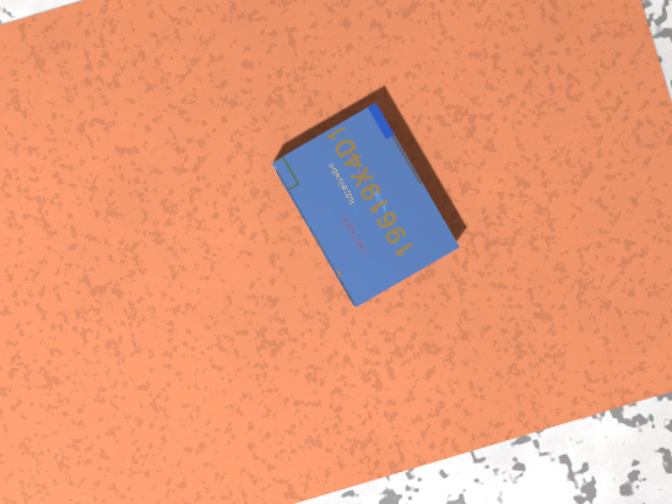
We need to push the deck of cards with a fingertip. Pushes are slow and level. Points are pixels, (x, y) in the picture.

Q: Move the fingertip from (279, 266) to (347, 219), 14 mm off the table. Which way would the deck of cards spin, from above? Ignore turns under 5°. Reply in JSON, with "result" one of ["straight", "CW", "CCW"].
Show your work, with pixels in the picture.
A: In the picture, it goes mostly right.
The center of mass is at (364, 205).
The push's line passes through the center of mass.
Pushing right, through the center of mass, slides it with almost no turn.
Answer: {"result": "straight"}
